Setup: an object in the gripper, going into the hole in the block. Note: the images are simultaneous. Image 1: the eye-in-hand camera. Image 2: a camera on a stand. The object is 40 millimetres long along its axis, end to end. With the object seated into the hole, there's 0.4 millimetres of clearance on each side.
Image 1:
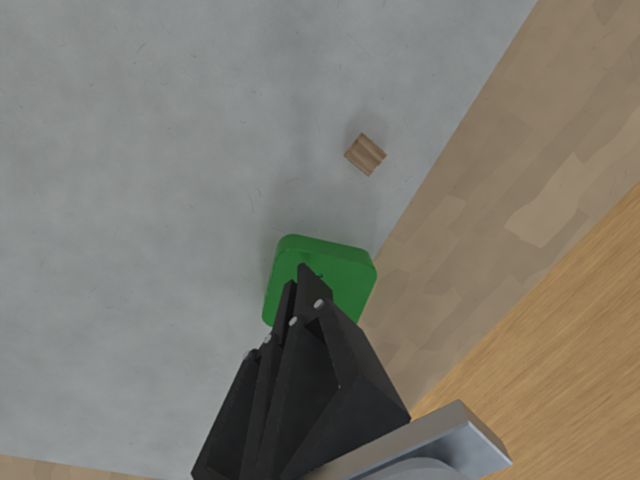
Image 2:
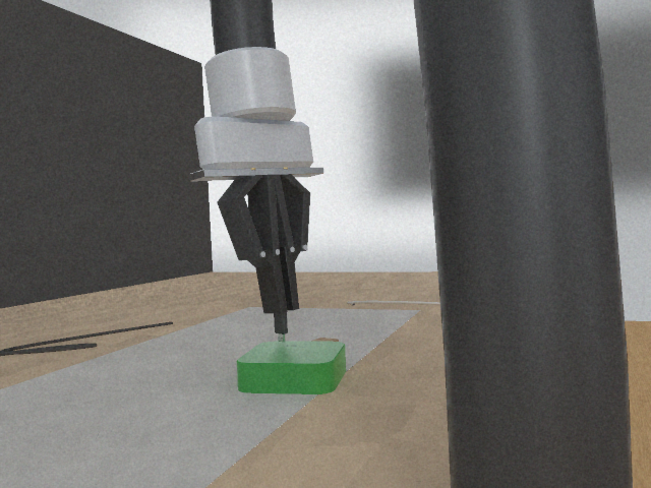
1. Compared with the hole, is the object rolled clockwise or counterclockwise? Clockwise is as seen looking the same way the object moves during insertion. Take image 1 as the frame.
clockwise

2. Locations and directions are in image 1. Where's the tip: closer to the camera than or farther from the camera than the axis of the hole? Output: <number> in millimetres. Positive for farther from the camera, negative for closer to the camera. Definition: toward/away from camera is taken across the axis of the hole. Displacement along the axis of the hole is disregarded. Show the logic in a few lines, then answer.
Image 1: tip at [305, 263], hole at [316, 275]
Image 2: tip at [281, 341], hole at [291, 345]
Let g be the gap along the axis, d the offset away from image 1's camera, and s the offset to the right in image 1
s ≈ -7.3 mm
In image 1 it looks -8.5 mm out along the axis: 0.56 g + 0.83 d + 0.02 s = -8.5
In image 2 it looks 4.0 mm out along the axis: 0.98 g - 0.22 d + 0.01 s = 4.0
Solving: g = 1.6 mm, d = -11.2 mm
Answer: -11.2

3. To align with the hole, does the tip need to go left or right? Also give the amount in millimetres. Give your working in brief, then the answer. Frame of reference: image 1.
Tip at [305, 263], hole at [316, 275]
Gap along the axis ≈ 1.7 mm
Pushed straight in, it lands at [305, 262]
Its miss has a component of 10.6 px left
Scale that way ≈ 1.45 px/mm
Offset = 10.6 / 1.45 = 7.3 mm
Answer: 7.3 mm right

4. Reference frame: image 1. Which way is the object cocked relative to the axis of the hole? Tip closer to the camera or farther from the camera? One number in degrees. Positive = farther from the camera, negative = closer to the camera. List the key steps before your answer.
If it were straight, the object would be seen about 32° from end-on
It's seen about 32° from end-on
Its back end leans 32 - 32 = 0°
Answer: 0
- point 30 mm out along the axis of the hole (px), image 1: [319, 302]
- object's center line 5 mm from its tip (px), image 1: [305, 267]
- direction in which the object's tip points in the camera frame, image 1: [-0.06, -0.47, 0.88]
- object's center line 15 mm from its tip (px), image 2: [280, 323]
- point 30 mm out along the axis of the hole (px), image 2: [289, 309]
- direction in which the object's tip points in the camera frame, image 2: [0.05, 1.00, 0.05]
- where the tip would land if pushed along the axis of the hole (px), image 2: [281, 343]
